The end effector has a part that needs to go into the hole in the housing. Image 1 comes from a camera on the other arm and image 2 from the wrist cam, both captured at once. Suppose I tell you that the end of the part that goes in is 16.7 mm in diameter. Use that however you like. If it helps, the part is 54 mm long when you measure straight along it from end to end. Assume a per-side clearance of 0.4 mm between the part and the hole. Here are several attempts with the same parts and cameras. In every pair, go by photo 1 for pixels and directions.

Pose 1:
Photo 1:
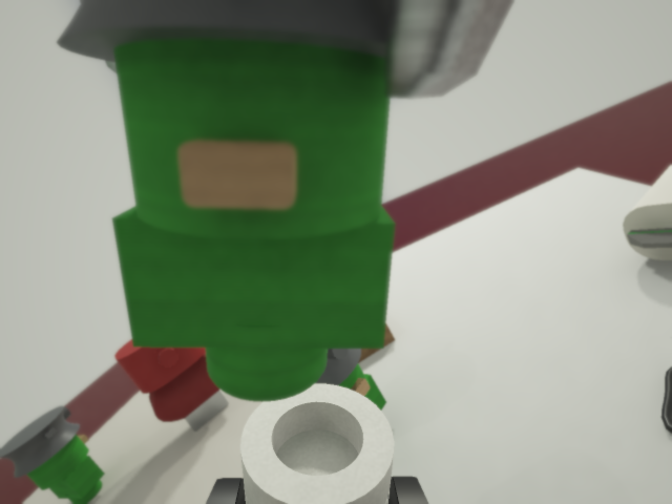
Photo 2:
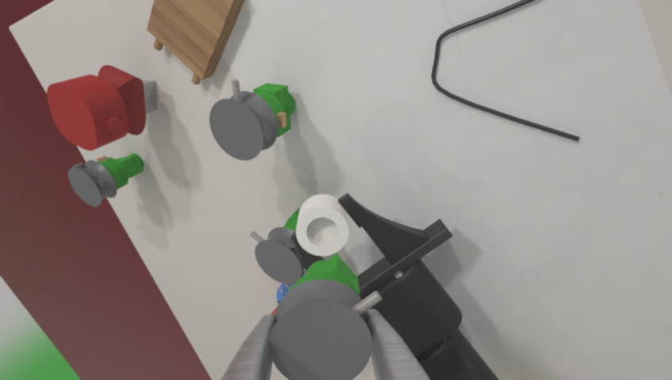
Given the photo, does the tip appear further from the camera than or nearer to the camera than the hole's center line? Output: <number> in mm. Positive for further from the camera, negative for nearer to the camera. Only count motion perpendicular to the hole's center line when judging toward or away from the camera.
-9.6
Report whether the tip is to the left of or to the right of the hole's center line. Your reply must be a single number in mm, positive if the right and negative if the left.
-7.8
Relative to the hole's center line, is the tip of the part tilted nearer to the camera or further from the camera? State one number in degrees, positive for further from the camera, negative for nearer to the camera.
-2
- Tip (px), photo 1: (268,363)
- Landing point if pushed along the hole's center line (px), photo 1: (274,483)
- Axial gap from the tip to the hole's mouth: 24.3 mm

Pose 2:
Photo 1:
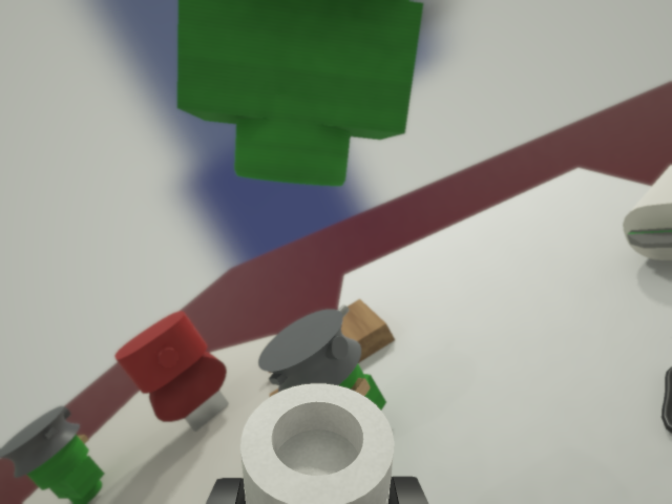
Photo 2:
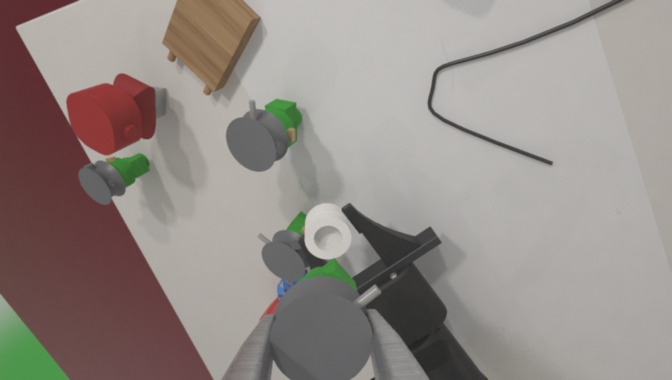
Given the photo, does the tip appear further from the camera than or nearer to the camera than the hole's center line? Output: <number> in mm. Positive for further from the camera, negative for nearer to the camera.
+3.5
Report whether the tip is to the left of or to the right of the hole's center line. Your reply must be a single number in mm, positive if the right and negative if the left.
-4.2
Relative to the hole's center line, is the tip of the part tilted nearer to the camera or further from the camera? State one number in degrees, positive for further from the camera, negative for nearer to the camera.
-9
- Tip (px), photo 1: (290,180)
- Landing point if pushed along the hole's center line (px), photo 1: (295,421)
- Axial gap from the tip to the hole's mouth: 47.7 mm

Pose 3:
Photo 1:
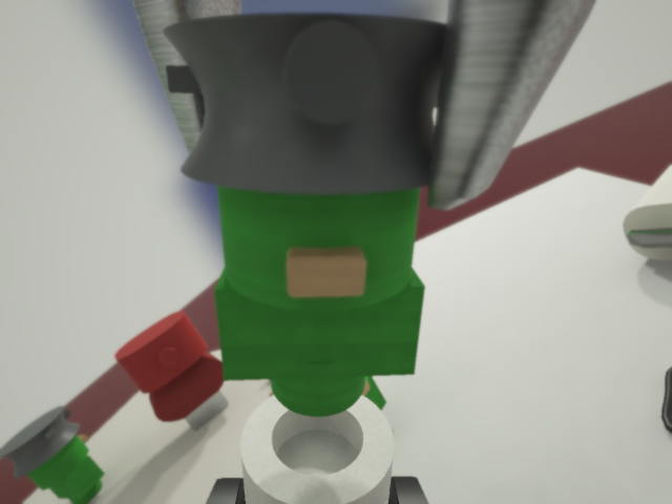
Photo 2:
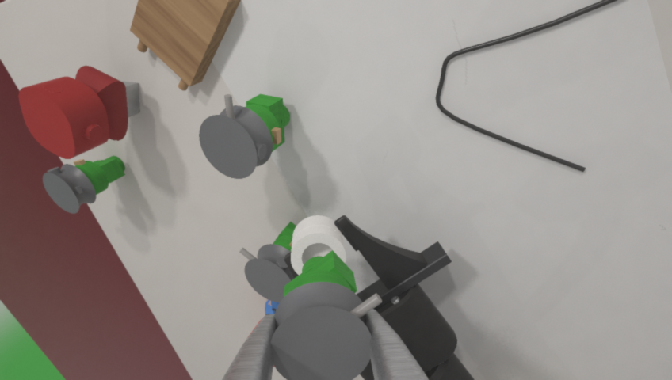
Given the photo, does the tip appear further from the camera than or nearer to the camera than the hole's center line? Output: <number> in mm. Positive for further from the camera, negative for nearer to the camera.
0.0
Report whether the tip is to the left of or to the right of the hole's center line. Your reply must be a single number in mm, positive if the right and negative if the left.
0.0
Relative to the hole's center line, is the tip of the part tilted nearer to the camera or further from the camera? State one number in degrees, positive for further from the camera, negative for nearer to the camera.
0
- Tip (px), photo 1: (317,383)
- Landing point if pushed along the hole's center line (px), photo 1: (317,434)
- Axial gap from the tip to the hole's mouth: 12.2 mm
